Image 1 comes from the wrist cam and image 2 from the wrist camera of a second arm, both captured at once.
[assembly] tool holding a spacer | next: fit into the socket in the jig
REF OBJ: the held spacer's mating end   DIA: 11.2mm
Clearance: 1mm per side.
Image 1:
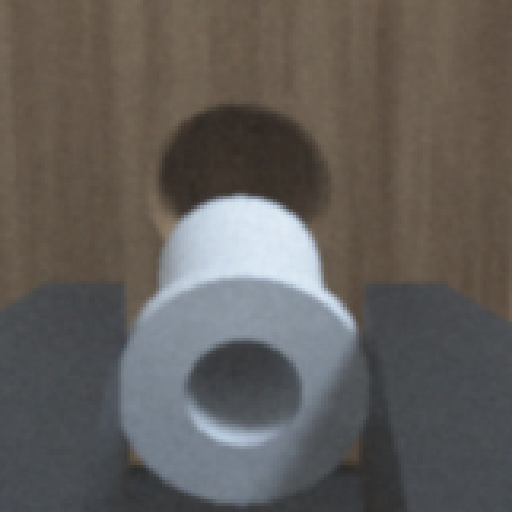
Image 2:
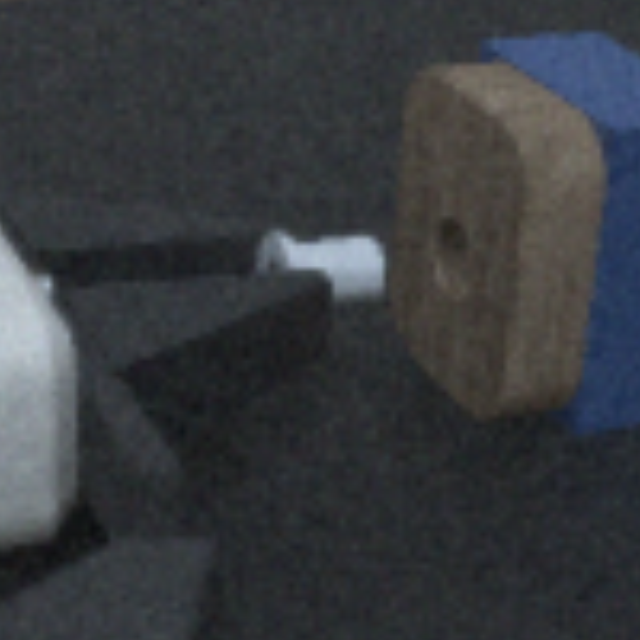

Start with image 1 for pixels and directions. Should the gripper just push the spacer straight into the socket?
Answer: Yes. It's lined up and straight, so push it straight in.
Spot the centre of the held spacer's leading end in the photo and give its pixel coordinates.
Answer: (239, 272)
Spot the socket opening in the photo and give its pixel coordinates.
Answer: (239, 190)
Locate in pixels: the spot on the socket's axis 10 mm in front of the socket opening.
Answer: (239, 241)
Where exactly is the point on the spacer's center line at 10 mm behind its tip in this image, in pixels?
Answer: (241, 333)
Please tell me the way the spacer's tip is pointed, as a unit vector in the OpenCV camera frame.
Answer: [-0.02, -0.30, 0.95]
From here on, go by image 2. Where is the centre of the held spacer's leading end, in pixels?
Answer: (370, 268)
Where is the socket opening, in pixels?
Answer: (452, 258)
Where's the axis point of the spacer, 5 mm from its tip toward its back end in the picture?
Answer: (344, 271)
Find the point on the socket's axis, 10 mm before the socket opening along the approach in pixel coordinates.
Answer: (401, 265)
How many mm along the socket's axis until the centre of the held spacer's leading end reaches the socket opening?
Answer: 16.1 mm
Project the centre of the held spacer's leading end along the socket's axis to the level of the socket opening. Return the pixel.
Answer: (452, 257)
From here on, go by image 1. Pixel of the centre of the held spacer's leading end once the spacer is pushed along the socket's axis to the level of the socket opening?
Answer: (240, 186)
